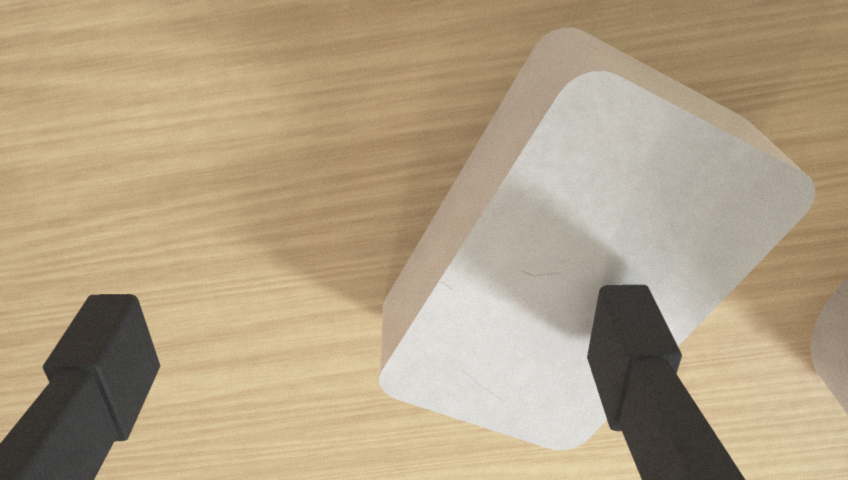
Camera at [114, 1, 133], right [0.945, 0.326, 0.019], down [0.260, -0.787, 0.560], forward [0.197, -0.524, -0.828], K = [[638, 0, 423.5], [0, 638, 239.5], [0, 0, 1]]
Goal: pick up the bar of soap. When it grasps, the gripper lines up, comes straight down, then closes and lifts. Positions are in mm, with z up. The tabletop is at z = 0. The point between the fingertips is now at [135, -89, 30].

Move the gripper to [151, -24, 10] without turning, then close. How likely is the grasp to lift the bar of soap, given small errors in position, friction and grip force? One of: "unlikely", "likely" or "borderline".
unlikely

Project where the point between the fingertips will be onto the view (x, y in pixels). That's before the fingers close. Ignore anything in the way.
[550, 36]

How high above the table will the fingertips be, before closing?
10 mm

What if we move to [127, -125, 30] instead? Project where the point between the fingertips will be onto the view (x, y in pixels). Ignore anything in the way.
[298, 424]

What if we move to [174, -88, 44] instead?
[547, 415]

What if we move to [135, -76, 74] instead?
[383, 468]

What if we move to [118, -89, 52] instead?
[274, 387]
